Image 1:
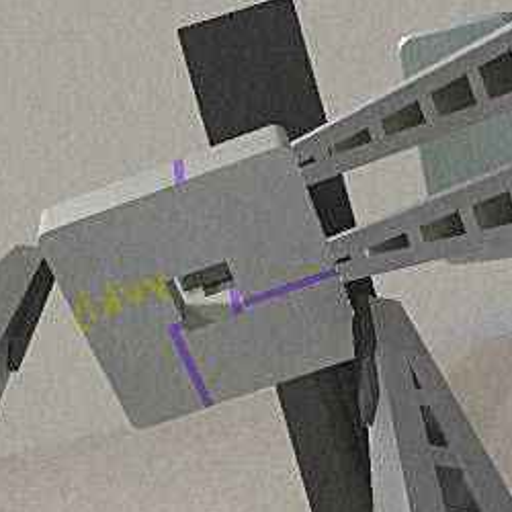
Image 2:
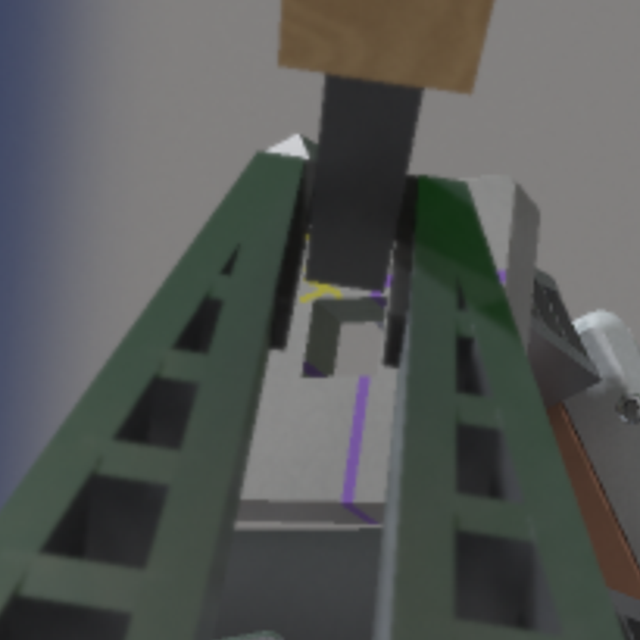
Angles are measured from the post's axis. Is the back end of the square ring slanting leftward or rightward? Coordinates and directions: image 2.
It slants rightward.
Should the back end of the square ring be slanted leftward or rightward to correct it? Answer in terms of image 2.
It should be slanted leftward.
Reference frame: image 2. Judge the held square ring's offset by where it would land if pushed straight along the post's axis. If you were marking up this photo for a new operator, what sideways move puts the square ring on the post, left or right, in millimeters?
Left, 0.8 mm
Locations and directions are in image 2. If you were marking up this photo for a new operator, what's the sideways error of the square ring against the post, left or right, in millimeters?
Right, 0.8 mm
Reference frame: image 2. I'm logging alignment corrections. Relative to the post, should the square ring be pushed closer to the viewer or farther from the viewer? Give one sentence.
It should be pushed farther from the viewer.
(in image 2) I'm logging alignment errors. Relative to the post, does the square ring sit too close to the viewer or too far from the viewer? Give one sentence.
It sits too close to the viewer.
